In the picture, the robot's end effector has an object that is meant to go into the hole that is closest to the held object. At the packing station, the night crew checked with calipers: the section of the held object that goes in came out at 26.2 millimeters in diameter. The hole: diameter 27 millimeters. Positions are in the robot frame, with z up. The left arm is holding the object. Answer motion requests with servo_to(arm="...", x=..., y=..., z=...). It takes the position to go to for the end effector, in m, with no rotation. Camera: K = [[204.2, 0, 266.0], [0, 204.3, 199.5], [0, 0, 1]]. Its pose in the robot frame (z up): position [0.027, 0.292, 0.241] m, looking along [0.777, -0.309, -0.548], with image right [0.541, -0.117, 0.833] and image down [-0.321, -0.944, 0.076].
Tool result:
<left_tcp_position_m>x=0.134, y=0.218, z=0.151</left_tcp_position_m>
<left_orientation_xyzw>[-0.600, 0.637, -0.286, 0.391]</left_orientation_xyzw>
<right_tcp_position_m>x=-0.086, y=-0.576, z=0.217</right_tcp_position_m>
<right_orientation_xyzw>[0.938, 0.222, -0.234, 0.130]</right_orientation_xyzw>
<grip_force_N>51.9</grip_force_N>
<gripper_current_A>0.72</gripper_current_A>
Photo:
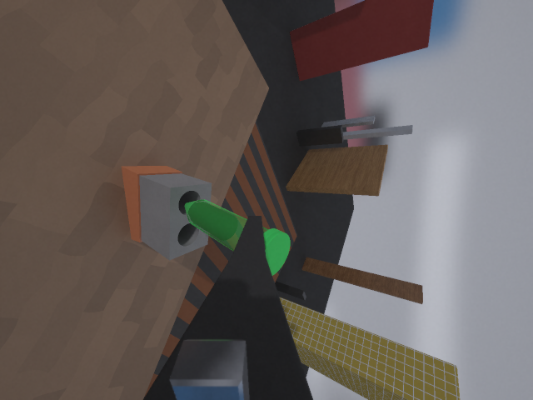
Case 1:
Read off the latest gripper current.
0.72 A
